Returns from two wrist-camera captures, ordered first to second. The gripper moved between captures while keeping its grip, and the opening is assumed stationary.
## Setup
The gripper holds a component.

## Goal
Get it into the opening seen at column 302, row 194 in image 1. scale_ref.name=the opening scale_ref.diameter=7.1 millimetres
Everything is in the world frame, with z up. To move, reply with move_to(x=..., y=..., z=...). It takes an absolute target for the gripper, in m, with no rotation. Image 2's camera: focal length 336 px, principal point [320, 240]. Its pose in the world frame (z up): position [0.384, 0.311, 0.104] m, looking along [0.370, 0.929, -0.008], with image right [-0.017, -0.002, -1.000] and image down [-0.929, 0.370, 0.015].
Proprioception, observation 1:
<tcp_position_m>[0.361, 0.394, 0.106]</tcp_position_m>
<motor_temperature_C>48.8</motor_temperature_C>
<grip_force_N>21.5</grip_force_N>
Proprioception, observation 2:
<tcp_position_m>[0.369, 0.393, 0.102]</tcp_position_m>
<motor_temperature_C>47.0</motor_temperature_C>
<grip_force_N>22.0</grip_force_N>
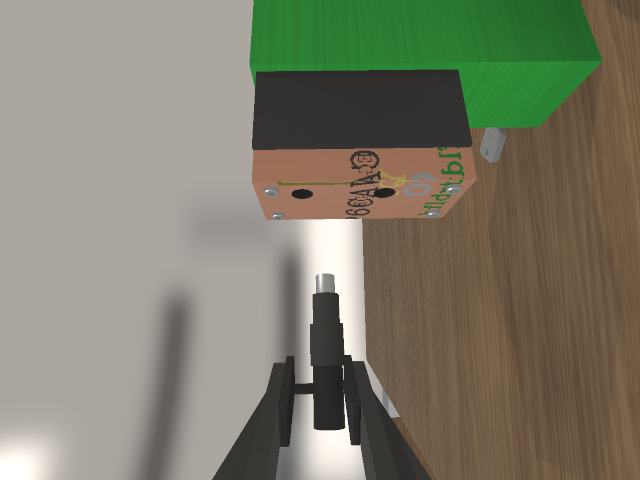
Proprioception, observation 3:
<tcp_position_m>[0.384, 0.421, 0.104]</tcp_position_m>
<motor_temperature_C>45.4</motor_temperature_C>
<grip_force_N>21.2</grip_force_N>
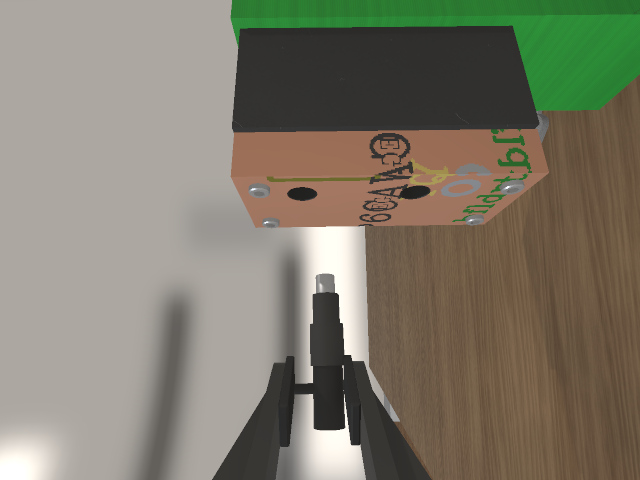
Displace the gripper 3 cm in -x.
move_to(x=0.354, y=0.421, z=0.104)
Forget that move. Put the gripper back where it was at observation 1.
move_to(x=0.361, y=0.394, z=0.106)
